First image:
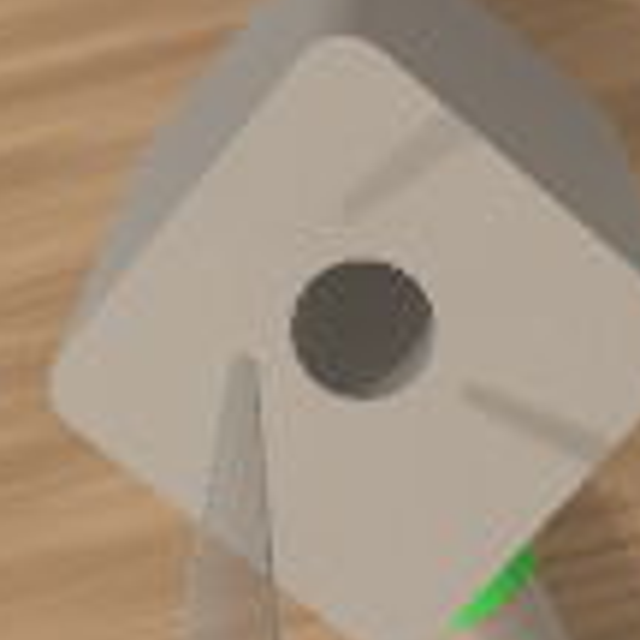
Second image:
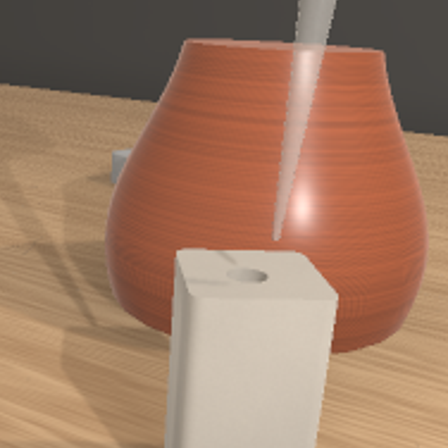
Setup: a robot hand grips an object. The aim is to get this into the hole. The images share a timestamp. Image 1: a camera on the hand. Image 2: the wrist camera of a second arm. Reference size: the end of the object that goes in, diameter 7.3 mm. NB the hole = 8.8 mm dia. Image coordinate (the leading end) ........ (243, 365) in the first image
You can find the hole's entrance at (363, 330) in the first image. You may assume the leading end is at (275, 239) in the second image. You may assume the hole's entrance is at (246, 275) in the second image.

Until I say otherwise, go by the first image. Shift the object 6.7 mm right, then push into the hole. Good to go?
No. Tilt the object's rear end 3 deg left and 8 deg towards the camera, pivoting on its leading end. Then make that move, and push it straight in.
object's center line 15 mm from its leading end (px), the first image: (237, 499)
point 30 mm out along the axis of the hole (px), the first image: (355, 515)
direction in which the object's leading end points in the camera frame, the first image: [-0.05, -0.55, 0.83]
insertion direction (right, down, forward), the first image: [-0.02, -0.42, 0.91]
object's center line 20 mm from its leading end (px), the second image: (293, 135)
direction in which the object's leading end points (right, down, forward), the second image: [-0.13, 0.96, 0.25]
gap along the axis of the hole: 9.6 mm
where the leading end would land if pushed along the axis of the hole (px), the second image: (269, 285)
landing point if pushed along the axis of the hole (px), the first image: (252, 315)
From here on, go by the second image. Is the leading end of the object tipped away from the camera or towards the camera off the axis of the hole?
towards
